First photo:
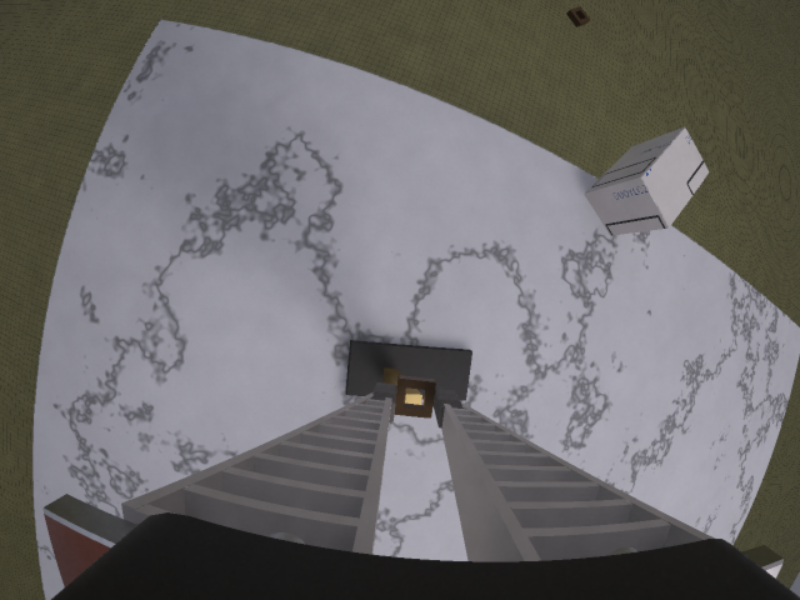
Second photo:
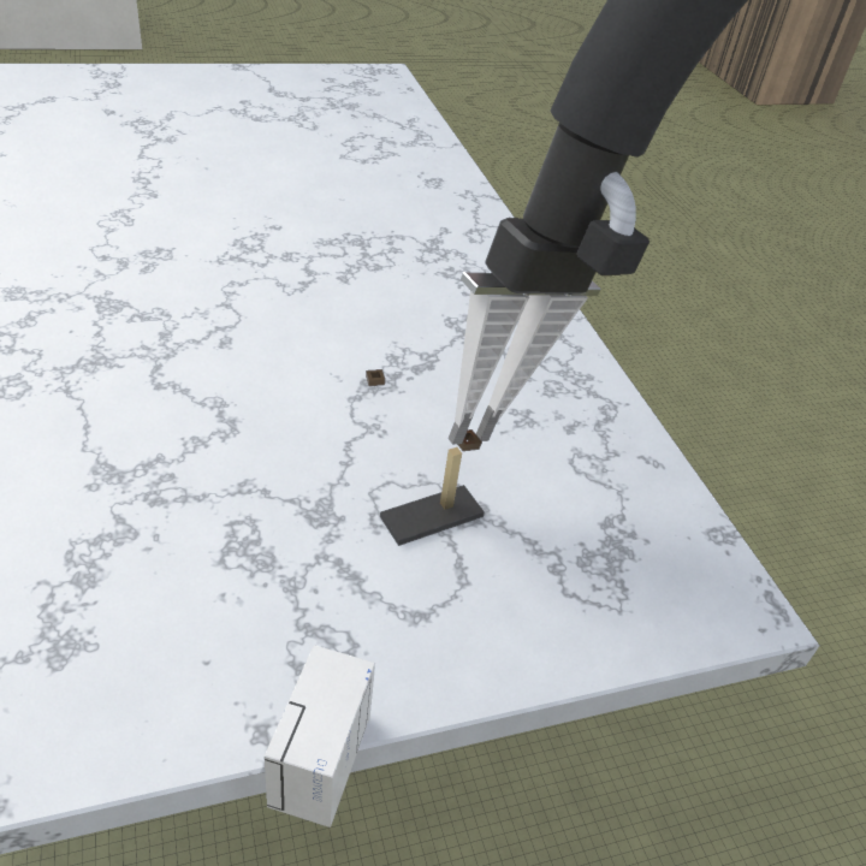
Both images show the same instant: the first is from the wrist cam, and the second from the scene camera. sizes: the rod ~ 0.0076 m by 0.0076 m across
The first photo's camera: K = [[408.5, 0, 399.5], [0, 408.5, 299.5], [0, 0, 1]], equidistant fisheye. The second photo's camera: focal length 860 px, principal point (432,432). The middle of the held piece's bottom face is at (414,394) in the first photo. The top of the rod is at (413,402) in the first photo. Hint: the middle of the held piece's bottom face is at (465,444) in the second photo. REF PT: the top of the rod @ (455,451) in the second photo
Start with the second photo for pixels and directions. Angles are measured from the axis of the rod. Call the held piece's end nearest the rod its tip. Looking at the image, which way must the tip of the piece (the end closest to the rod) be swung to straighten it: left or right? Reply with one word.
right
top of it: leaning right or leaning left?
right
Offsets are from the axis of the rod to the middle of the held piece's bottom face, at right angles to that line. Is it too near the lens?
Yes
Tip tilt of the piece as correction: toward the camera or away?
As correction, the tip should be tilted 7° away from the camera.
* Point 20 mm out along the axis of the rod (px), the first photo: (425,416)
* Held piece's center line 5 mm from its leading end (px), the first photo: (414,397)
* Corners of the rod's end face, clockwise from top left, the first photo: (406,394), (422,394), (420,410), (404,410)
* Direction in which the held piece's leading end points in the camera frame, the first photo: [0.01, -0.01, 1.00]
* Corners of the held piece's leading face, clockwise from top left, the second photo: (452,438), (469,436), (479,450), (462,451)
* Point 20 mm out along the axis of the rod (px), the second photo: (458,431)
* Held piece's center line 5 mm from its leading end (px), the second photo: (468,438)
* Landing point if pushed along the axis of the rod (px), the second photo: (463,456)
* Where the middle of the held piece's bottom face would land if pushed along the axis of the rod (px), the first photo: (408,387)
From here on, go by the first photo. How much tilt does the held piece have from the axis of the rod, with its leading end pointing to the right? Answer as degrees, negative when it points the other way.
+13
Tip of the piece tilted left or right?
Right
